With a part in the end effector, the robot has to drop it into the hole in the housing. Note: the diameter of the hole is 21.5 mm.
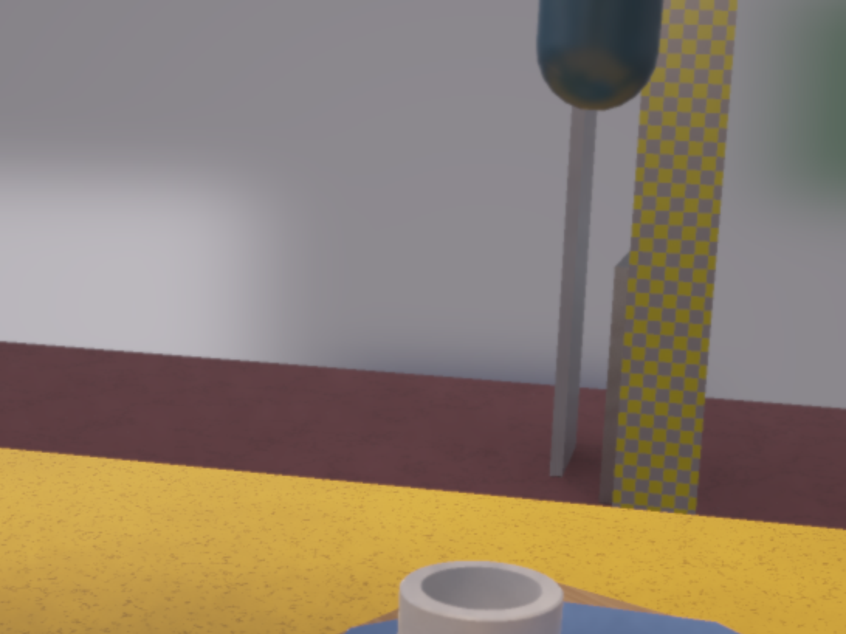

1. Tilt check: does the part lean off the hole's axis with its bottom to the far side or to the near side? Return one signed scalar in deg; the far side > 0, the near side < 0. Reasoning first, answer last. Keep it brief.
If it were straight, the part would be seen about 93° from end-on
It's seen about 91° from end-on
Its upper end leans 93 - 91 = 2° to the near side, so its bottom points to the far side
=> 2
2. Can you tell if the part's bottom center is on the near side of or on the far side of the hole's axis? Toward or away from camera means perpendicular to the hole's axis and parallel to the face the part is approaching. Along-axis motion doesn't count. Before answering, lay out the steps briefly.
Bottom at (592, 110), hole at (481, 587)
Gap along the axis ≈ 83.0 mm
Pushed straight in, it lands at (562, 581)
Its miss has a component of 10.8 px to the far side
Scale that way ≈ 1.96 px/mm
Offset = 10.8 / 1.96 = 5.5 mm
=> far side
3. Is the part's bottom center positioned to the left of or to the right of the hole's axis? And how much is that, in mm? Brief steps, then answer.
Bottom at (592, 110), hole at (481, 587)
Gap along the axis ≈ 83.0 mm
Pushed straight in, it lands at (562, 581)
Its miss has a component of 80.7 px right
Scale that way ≈ 5.63 px/mm
Offset = 80.7 / 5.63 = 14.3 mm
=> right, 14.3 mm
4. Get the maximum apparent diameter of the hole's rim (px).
122 px
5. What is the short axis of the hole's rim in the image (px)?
43 px
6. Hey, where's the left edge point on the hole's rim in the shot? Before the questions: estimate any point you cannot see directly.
(421, 583)
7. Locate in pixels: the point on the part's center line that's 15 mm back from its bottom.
(599, 17)
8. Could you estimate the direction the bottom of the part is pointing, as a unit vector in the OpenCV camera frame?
[-0.06, 0.98, 0.21]
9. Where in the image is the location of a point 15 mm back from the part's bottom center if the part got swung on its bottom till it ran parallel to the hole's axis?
(598, 17)
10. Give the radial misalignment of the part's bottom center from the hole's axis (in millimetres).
15.4 mm
